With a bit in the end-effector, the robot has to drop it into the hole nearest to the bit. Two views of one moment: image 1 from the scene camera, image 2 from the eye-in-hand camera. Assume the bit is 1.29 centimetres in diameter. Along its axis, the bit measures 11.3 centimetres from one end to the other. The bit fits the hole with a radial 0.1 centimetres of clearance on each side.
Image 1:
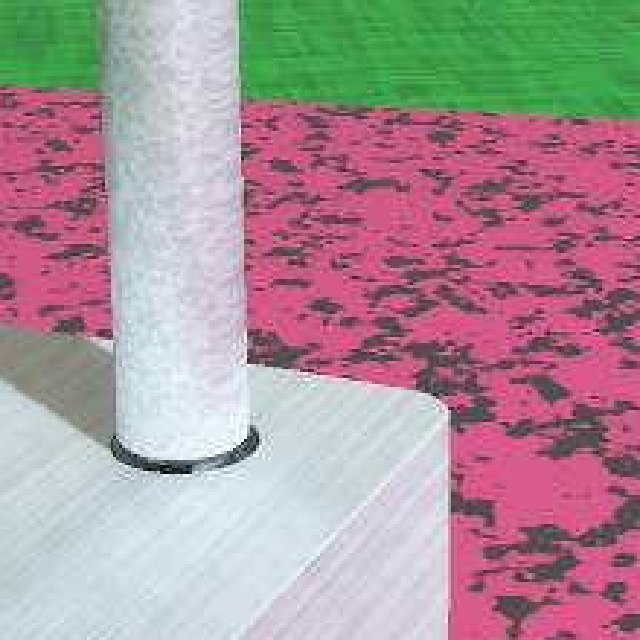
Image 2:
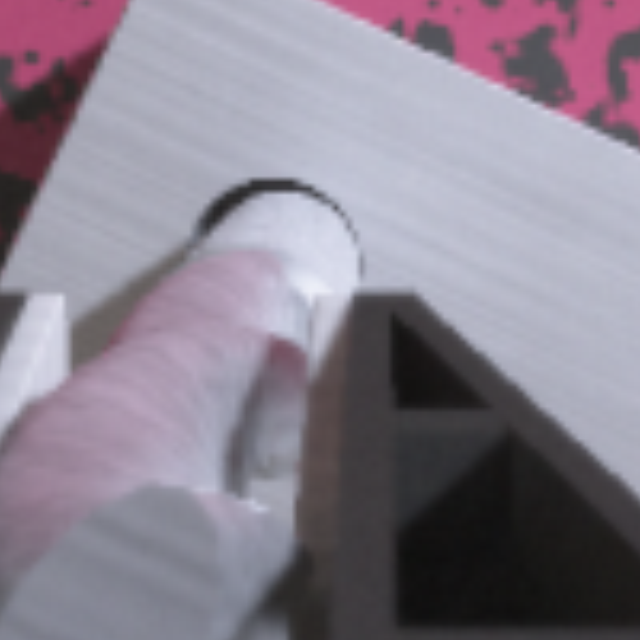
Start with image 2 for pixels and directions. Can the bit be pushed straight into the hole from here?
No. Move the bit 0.9 mm left. Then guide it straight in.

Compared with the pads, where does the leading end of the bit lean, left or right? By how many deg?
0.0°

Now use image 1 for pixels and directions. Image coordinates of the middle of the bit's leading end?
(184,443)

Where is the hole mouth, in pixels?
(185,441)

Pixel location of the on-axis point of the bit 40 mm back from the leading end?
(169,52)

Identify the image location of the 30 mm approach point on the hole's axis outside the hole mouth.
(174,153)

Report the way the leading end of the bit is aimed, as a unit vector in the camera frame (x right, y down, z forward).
[0.00, 0.95, 0.31]

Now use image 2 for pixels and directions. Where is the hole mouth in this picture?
(273,265)

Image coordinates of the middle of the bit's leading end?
(283,266)

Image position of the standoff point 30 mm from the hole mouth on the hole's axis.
(248,310)

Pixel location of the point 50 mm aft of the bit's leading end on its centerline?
(240,353)

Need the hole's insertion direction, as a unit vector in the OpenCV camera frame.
[0.00, -0.03, 1.00]

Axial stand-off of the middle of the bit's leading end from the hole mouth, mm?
0.1 mm

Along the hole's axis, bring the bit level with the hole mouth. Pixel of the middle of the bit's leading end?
(283,265)

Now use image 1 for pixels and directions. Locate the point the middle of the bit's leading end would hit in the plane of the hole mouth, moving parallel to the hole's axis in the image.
(184,445)
